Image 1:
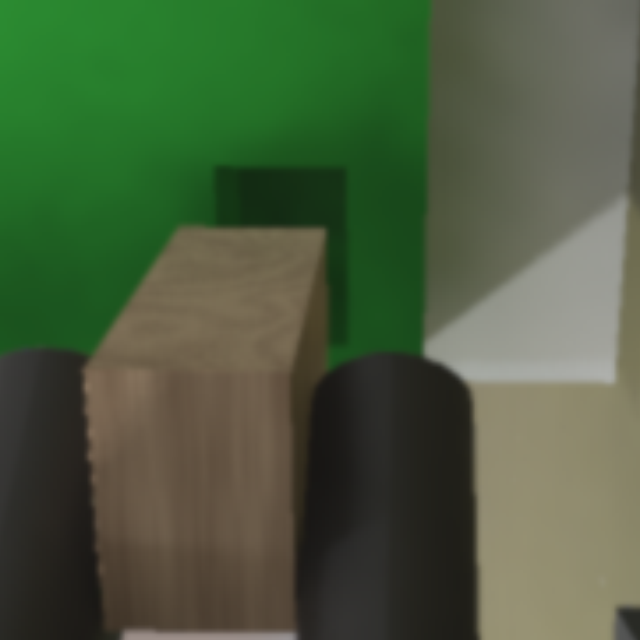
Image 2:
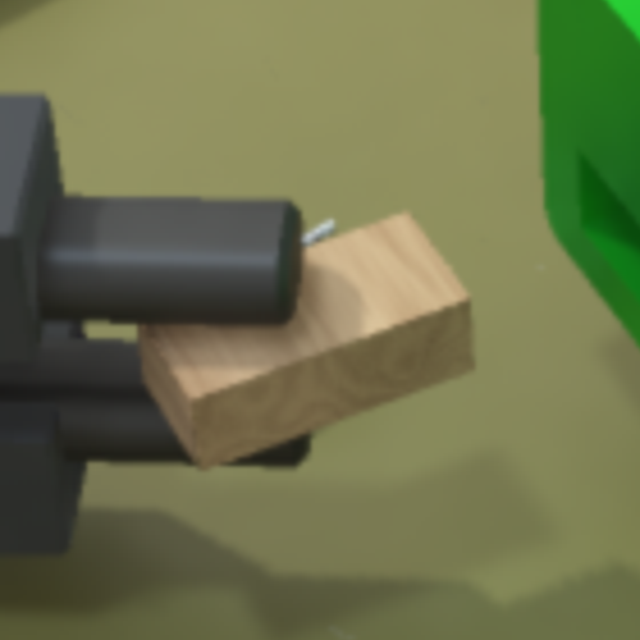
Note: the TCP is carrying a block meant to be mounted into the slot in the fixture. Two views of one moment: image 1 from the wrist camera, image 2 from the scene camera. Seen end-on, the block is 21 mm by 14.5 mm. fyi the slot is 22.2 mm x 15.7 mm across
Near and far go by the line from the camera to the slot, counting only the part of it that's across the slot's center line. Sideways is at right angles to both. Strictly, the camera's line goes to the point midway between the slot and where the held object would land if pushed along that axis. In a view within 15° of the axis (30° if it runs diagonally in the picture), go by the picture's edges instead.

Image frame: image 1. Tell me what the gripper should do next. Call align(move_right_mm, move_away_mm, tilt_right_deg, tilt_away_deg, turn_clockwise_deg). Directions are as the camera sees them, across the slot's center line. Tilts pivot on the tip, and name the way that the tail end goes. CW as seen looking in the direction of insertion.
align(0.2, -0.3, 0, 0, 0)
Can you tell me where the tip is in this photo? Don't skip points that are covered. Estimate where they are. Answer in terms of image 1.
(255, 329)
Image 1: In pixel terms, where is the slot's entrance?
(282, 258)
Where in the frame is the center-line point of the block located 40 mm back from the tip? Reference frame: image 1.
(200, 487)
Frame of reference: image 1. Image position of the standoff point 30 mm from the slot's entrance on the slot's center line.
(256, 332)
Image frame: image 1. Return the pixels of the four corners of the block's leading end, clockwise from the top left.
(179, 227), (325, 229), (327, 425), (189, 424)
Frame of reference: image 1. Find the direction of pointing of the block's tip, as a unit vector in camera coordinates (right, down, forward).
[0.00, -0.37, 0.93]
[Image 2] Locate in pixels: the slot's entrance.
(613, 230)
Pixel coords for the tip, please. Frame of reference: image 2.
(441, 290)
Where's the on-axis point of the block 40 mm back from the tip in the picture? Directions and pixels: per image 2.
(189, 382)
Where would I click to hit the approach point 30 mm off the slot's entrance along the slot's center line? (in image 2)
(429, 297)
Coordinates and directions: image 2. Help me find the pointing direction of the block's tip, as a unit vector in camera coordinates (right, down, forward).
[0.91, -0.34, 0.23]
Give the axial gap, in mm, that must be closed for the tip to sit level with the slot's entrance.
28 mm
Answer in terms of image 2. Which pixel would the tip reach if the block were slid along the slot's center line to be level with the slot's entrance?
(612, 228)
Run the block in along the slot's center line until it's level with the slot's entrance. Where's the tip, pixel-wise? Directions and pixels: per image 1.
(280, 260)
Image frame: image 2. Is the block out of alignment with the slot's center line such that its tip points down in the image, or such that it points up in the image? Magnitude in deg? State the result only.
Up, 0.1°
